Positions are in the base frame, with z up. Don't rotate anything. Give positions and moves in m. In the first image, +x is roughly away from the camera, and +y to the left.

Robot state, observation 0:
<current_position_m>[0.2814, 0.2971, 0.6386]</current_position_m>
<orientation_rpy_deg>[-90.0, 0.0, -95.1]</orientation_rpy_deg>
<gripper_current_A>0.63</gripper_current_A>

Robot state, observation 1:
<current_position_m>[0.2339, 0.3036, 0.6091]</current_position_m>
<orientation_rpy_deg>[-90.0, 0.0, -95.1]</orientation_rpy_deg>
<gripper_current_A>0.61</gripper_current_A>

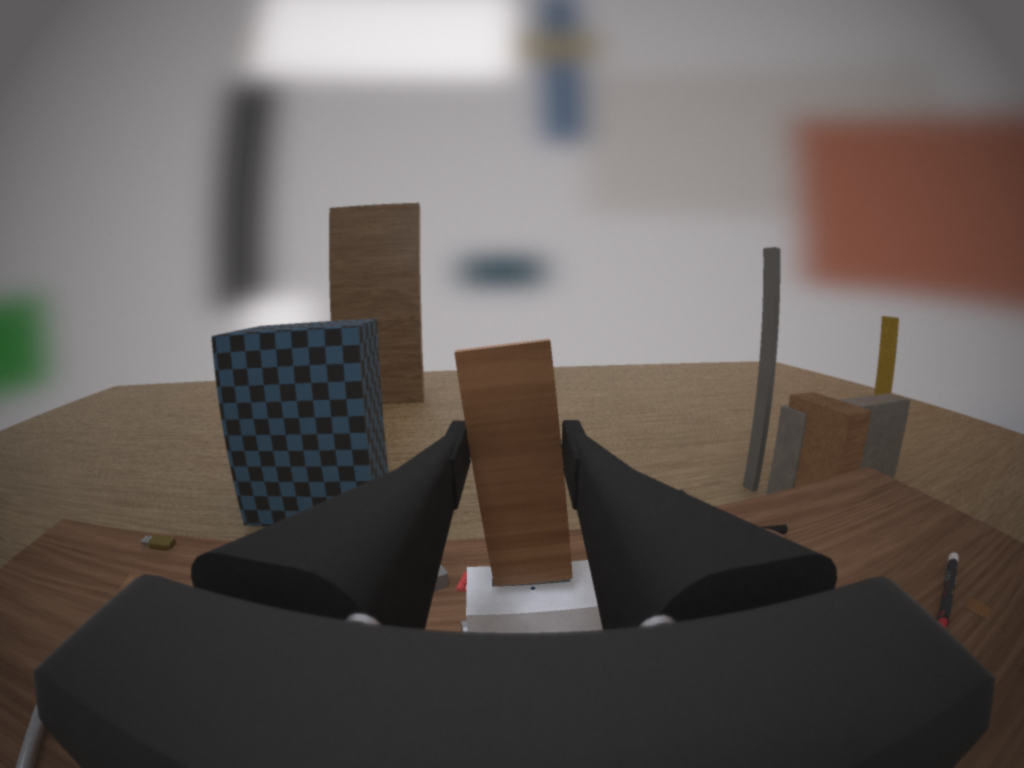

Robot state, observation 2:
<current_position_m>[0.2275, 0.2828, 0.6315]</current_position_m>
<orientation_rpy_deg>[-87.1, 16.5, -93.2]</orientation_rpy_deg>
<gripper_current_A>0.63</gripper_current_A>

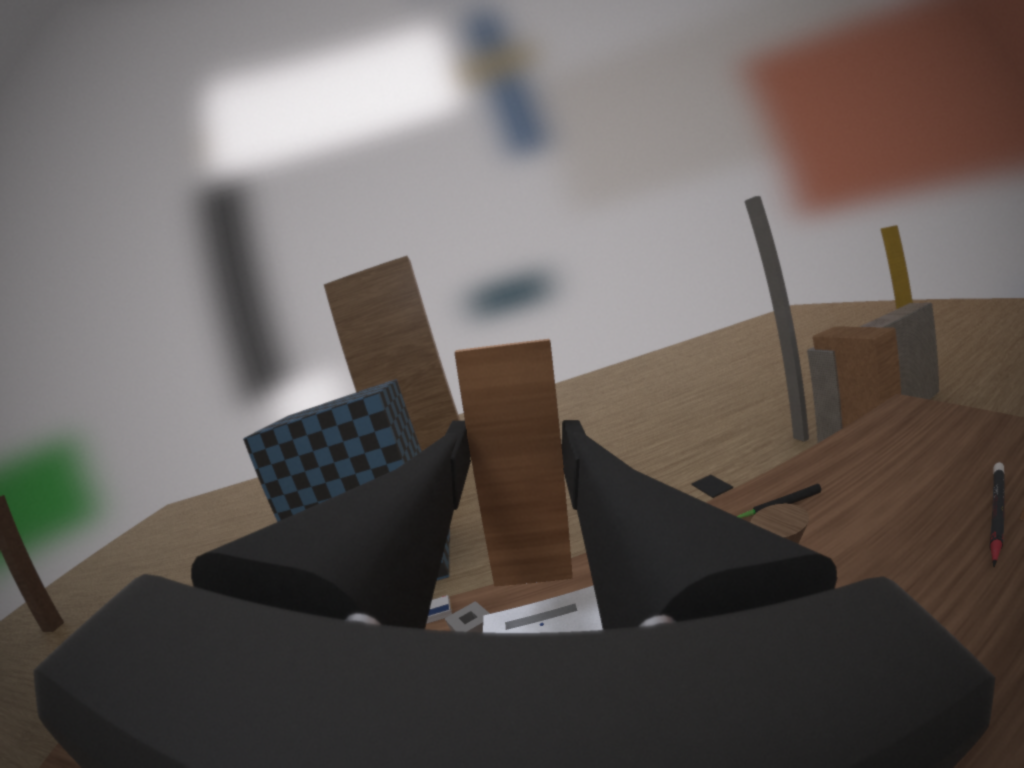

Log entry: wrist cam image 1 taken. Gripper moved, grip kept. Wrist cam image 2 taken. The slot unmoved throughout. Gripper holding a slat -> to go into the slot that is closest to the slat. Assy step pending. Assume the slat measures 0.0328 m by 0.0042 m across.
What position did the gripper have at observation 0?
[0.2814, 0.2971, 0.6386]
